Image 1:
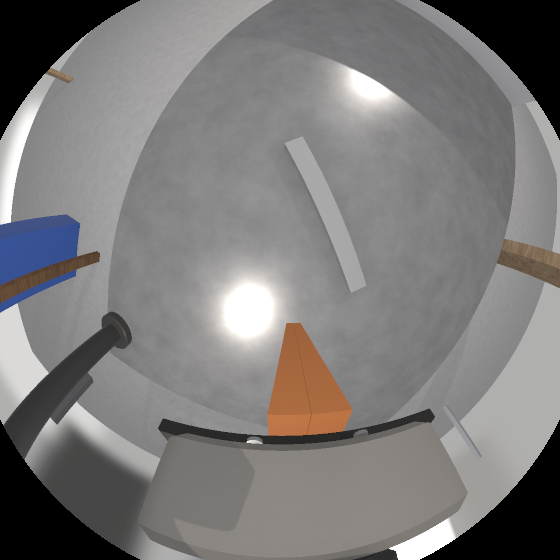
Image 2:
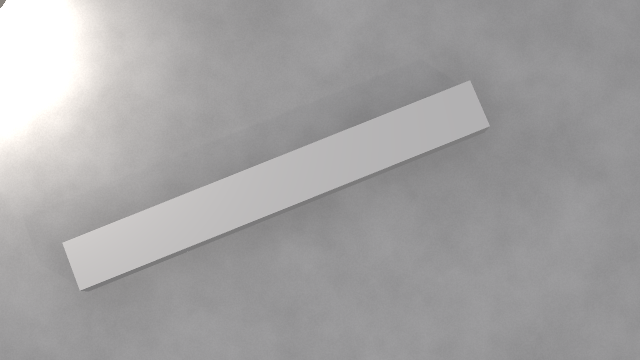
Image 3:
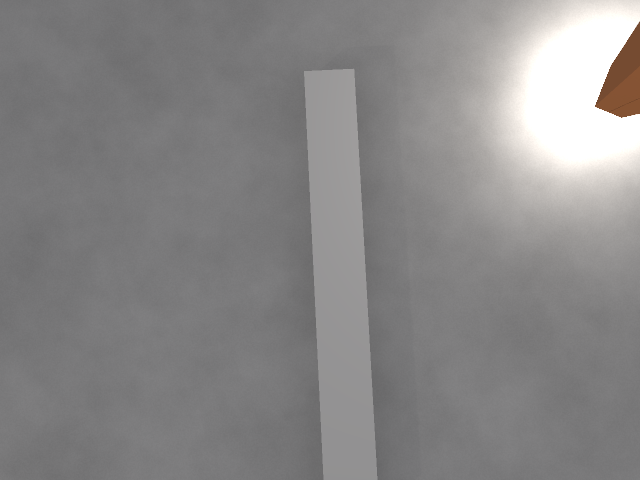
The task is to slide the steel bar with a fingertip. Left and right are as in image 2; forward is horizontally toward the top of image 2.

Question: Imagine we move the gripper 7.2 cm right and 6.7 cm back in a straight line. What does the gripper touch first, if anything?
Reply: Nothing
